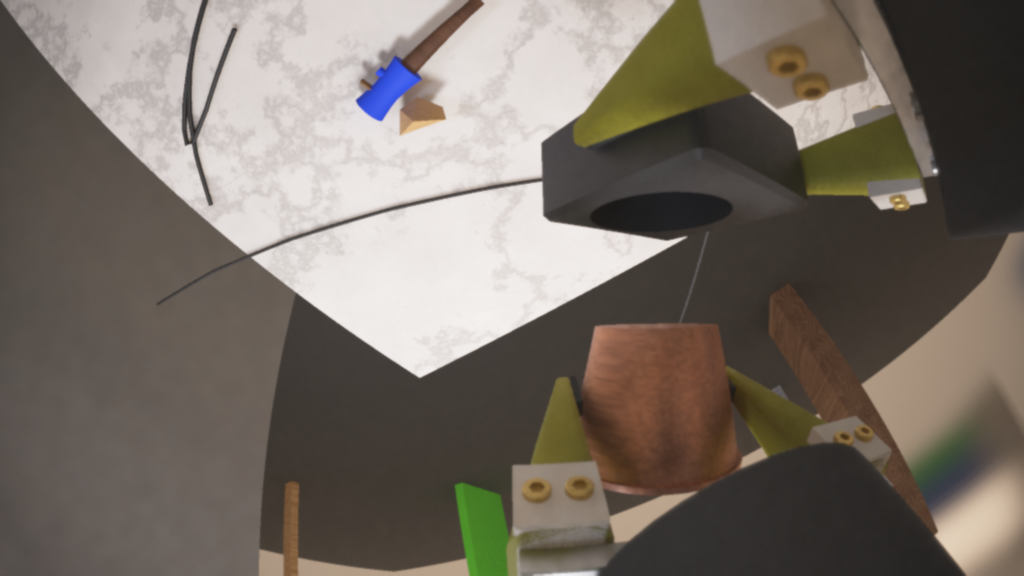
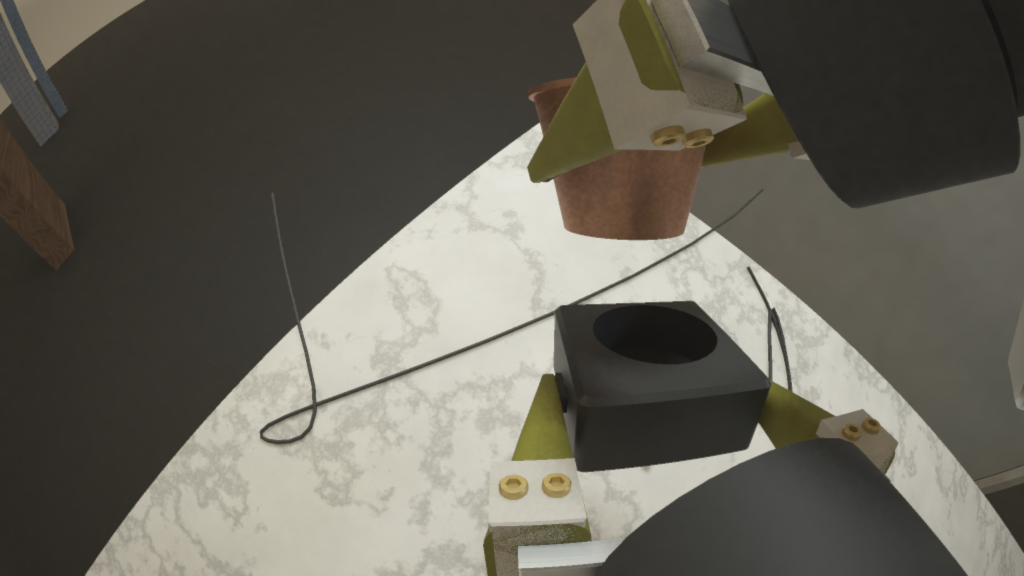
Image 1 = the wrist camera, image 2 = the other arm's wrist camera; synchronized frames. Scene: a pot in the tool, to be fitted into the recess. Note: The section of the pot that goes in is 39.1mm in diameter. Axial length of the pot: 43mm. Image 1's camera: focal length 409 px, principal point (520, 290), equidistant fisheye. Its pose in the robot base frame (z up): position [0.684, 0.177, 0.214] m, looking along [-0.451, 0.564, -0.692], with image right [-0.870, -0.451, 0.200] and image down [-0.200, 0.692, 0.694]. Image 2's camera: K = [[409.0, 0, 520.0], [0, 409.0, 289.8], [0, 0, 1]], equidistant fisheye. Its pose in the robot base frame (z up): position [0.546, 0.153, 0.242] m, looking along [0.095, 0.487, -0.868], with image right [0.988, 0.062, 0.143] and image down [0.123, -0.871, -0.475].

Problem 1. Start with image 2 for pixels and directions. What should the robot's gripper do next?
Tilt the pot's tail end 2° toward the viewer, pivoting on its leading end. Move the pot 0.013 m to the right and 0.009 m toward the viewer. Then slide it straight in.
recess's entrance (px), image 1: (661, 215)
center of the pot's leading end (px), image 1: (656, 325)
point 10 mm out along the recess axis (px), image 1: (664, 249)
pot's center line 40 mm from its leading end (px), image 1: (652, 448)
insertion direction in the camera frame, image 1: [-0.01, -1.00, 0.10]
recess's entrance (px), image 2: (655, 330)
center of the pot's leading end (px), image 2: (624, 227)
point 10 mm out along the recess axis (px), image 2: (659, 302)
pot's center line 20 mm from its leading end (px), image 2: (625, 165)
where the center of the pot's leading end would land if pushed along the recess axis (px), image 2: (618, 315)
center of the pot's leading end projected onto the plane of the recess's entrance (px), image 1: (651, 228)
